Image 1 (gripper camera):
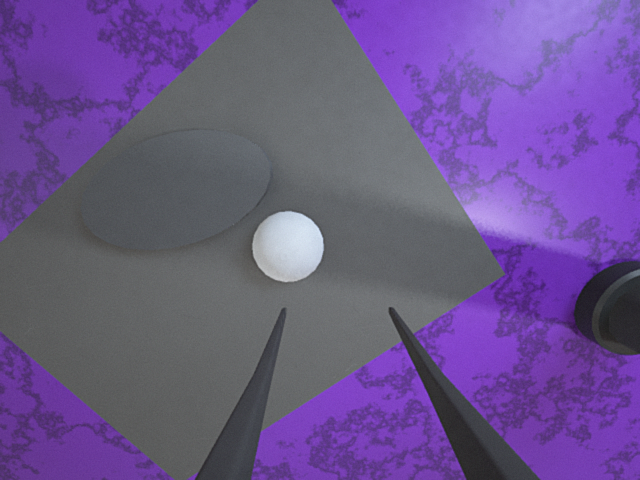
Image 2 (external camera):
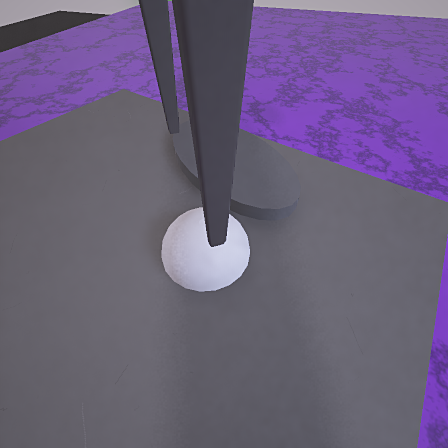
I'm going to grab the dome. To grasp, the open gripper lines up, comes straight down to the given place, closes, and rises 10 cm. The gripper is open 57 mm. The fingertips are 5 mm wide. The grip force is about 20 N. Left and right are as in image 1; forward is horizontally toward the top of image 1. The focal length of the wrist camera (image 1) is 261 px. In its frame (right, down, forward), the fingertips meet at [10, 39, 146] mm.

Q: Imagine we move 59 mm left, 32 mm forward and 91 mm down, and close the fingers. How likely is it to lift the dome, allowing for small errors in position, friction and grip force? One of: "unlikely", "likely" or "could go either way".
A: unlikely
